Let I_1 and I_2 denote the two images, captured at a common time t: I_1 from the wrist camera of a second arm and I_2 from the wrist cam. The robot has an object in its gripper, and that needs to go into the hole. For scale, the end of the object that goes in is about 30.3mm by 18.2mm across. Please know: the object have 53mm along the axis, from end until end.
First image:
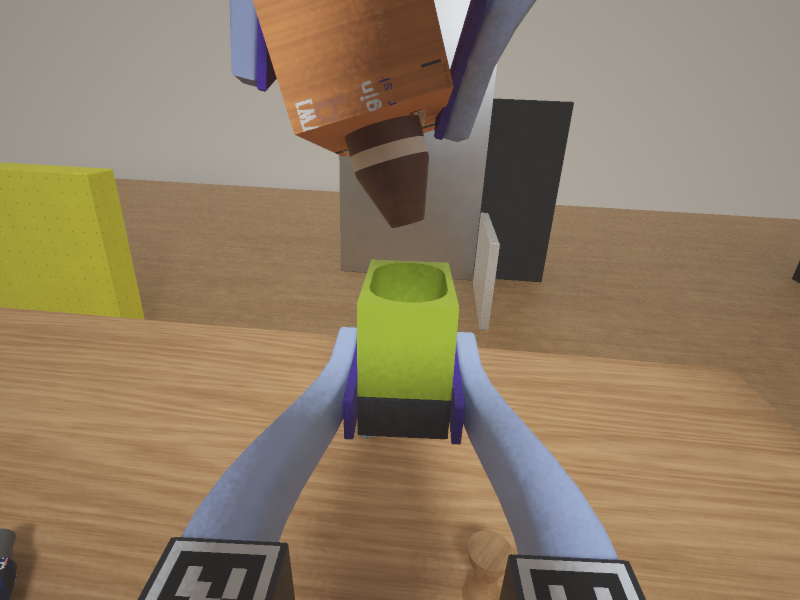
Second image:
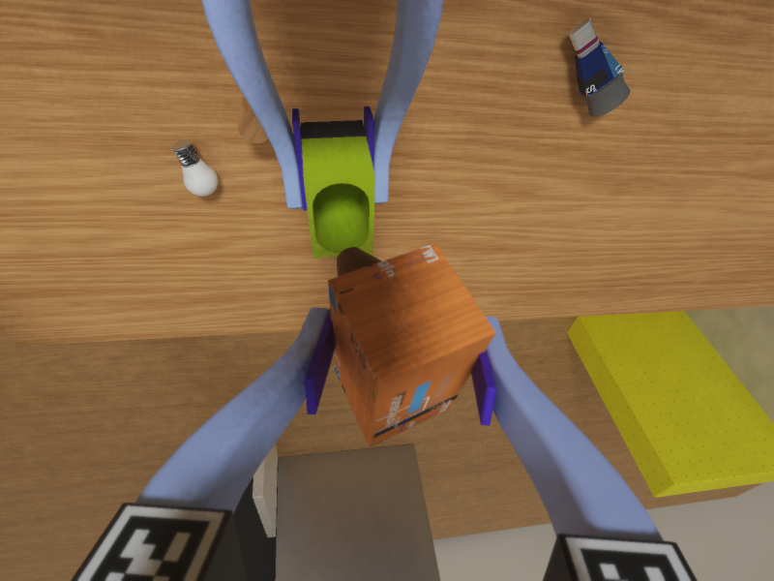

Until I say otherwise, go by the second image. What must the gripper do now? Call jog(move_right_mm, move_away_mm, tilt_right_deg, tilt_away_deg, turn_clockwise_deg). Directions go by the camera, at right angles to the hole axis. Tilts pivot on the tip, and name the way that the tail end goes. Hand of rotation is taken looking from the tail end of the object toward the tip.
jog(-0.5, -6.3, -17, -9, 1)
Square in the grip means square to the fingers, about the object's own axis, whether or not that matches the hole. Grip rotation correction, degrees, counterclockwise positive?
+5°
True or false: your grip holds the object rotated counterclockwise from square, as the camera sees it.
False
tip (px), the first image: [408, 222]
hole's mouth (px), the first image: [409, 280]
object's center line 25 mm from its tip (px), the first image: [381, 124]
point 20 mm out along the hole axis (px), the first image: [412, 201]
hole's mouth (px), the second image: [341, 220]
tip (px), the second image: [348, 261]
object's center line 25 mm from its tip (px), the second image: [380, 320]
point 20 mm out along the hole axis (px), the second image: [347, 262]
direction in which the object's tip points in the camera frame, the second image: [-0.44, -0.77, 0.46]
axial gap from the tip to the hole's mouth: 13.6 mm
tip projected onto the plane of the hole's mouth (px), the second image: [344, 233]
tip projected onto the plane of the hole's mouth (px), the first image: [406, 272]
